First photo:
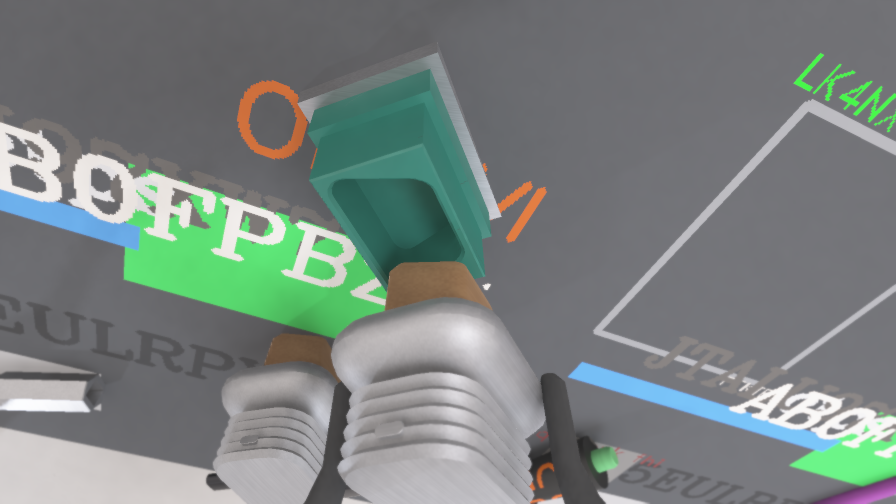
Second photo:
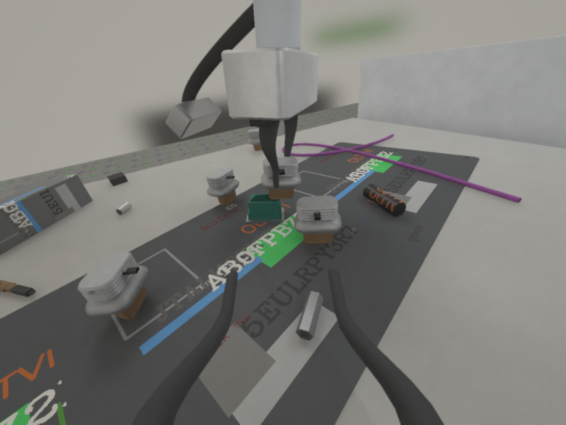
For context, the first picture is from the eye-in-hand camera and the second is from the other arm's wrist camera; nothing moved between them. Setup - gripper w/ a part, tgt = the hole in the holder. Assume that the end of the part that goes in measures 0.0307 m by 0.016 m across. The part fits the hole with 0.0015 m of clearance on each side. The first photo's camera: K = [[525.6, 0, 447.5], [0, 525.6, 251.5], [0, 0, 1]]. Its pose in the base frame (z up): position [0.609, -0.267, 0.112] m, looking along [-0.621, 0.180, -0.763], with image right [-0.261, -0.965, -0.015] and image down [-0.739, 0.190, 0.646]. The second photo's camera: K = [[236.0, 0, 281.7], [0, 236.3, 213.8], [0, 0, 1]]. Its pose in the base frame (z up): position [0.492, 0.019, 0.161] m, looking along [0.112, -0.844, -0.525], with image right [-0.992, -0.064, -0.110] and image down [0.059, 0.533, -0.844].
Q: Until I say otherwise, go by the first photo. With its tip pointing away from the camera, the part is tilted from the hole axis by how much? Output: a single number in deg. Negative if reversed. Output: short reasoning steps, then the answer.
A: Tip at x=450, y=292
30 mm back along its center line: x=445, y=413
If it were straight, that would be at x=453, y=411
The difference has a component of 1.9 px away from the camera
At about 2.52 px/mm, that's 1.9 / 2.52 = 0.8 mm
Its tail end leans asin(0.8 / 30) = 2° that way, so its tip points toward the camera
Answer: -2
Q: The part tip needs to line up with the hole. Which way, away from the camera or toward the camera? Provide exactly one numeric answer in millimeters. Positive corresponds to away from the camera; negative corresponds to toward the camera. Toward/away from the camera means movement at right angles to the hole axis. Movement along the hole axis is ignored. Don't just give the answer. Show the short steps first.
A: The first photo: tip at x=450, y=292, hole at x=405, y=233
The second photo: tip at x=280, y=196, hole at x=264, y=197
Let g be the gap along the axis, d the offset away from the first photo's camera, and s the offset to the right in the first photo
s ≈ 10.1 mm
In the first photo it looks 13.1 mm out along the axis: 0.69 g + 0.73 d - 0.05 s = 13.1
In the second photo it looks 1.0 mm out along the axis: 0.89 g - 0.2 d + 0.42 s = 1.0
Solving: g = 0.4 mm, d = 18.2 mm
Answer: -18.2
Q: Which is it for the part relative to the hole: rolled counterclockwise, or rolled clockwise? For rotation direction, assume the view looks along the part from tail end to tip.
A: Counterclockwise
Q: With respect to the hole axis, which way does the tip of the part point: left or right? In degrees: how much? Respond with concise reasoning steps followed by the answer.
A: Tip at x=450, y=292
30 mm back along its center line: x=445, y=413
If it were straight, that would be at x=453, y=411
The difference has a component of 7.0 px left
At about 5.16 px/mm, that's 7.0 / 5.16 = 1.4 mm
Its tail end leans asin(1.4 / 30) = 3° that way, so its tip points right
Answer: 3 degrees right
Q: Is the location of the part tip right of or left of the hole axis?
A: Right
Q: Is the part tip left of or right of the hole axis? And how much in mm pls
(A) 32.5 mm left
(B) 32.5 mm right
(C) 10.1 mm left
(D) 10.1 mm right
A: D
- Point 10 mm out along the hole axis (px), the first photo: x=403, y=268
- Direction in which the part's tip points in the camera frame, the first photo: [0.03, -0.73, 0.69]
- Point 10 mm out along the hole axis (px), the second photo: x=264, y=190
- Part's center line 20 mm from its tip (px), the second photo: x=280, y=181
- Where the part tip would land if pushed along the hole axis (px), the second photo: x=281, y=196
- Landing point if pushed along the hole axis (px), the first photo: x=450, y=291
